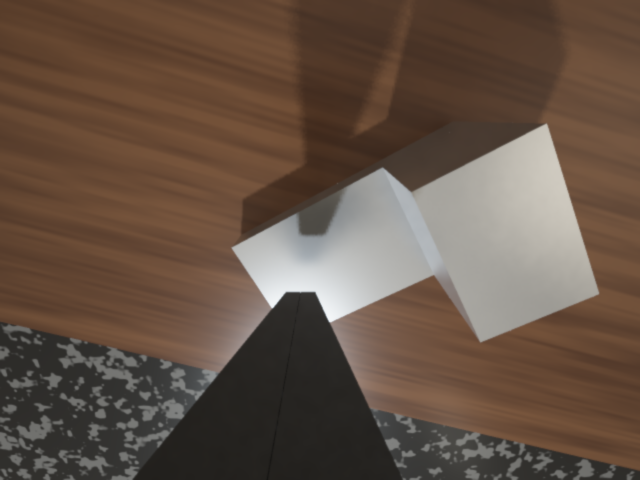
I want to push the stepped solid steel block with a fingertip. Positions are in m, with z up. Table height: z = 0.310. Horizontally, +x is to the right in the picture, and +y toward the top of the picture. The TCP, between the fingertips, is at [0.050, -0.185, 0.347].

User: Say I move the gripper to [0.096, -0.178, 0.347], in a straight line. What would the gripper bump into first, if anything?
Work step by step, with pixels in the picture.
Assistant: Path of the gripper's tip: [301, 299] to [425, 283]
Height above the table: 0.037 m to 0.037 m
After 0.039 m, a finger hits the stepped solid steel block at [465, 309].
Answer: The stepped solid steel block

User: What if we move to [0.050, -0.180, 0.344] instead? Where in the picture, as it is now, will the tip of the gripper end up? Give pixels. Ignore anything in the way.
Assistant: [301, 284]

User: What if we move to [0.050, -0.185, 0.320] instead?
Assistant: [305, 269]
